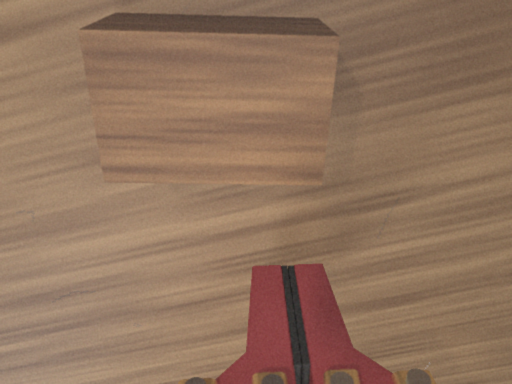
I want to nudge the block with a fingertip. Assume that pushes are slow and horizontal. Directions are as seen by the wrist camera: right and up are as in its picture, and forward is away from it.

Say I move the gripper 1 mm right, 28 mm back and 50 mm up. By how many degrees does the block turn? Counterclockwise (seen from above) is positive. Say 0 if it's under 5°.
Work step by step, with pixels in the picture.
The push goes from (287, 283) to (301, 86).
In the picture, it goes mostly up.
The center of mass is at (216, 96). Projected to the push's height, it's at (217, 90).
The push's line passes right of the center of mass.
Pushing up, right of the center of mass, turns it counterclockwise.
Answer: 35
